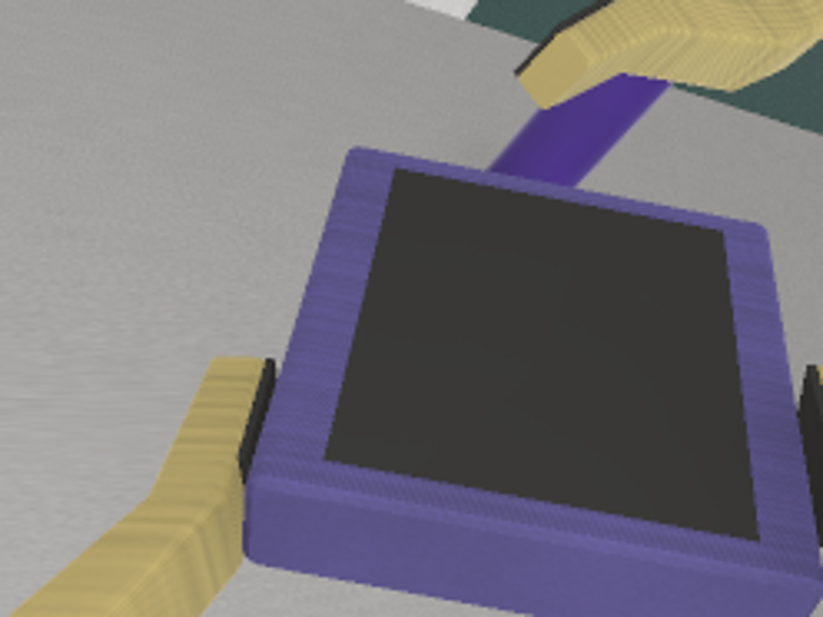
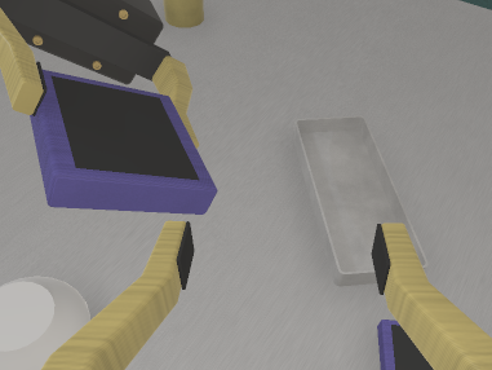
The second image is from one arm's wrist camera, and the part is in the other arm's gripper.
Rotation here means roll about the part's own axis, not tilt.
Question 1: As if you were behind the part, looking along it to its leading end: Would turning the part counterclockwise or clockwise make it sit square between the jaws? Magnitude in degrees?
12° counterclockwise
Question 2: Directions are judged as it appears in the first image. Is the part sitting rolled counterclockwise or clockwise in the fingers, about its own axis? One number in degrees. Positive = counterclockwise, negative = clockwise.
-12
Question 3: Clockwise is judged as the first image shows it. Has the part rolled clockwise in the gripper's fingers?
yes
